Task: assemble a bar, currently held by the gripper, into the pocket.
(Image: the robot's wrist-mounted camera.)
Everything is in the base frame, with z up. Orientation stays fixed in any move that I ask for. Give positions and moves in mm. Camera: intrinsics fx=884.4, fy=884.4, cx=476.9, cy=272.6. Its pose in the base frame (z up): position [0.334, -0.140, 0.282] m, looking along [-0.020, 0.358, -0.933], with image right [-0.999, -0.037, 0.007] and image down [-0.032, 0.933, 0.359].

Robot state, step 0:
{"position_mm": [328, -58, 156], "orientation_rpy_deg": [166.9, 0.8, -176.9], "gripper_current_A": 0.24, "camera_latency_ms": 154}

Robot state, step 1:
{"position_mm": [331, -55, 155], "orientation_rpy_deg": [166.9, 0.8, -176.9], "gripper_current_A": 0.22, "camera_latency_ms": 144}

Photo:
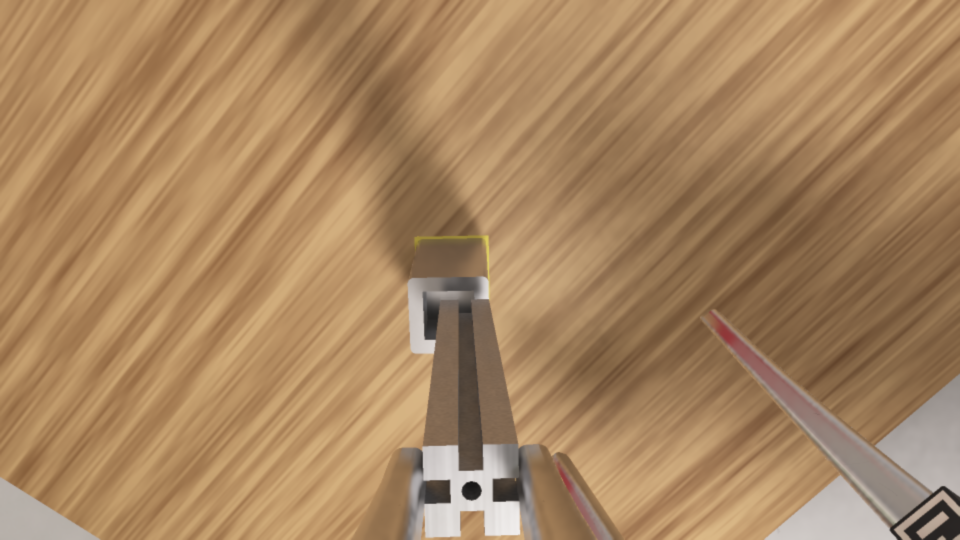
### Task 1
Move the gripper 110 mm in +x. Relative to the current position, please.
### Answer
[110, 0, 0]
